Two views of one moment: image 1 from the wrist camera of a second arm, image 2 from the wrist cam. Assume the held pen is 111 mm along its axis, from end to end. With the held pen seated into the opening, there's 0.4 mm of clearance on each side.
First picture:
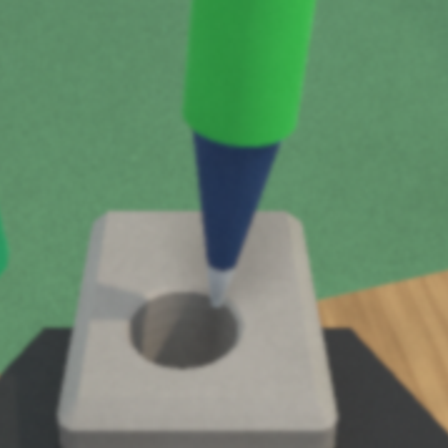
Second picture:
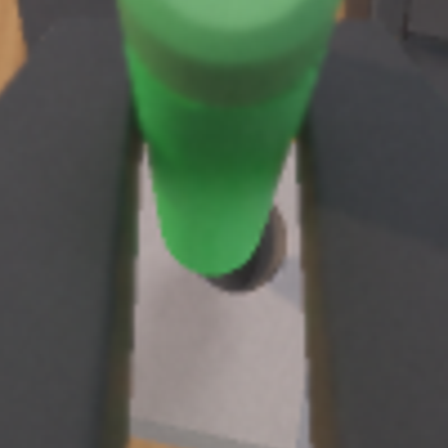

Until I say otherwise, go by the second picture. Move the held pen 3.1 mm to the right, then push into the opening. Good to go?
Not yet. Swing the held pen's rear end 4° to the right and 2° toward the bottom of the picture, pivoting on its leading end. Then make that move, and push it straight in.
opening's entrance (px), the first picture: (183, 324)
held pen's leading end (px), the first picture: (216, 303)
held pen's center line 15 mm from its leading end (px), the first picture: (233, 163)
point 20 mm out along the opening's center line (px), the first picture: (181, 129)
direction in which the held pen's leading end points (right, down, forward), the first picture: [-0.08, 0.89, 0.46]
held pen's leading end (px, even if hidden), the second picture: (209, 241)
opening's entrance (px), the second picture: (238, 238)
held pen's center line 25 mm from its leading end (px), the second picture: (211, 210)
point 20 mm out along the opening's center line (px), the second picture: (261, 225)
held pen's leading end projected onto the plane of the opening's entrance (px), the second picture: (208, 242)
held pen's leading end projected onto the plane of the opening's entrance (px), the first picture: (216, 316)

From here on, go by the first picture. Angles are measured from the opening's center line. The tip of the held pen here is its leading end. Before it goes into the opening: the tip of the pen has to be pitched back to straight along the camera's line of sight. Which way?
Toward the lens

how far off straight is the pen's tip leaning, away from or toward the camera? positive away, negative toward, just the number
+2°
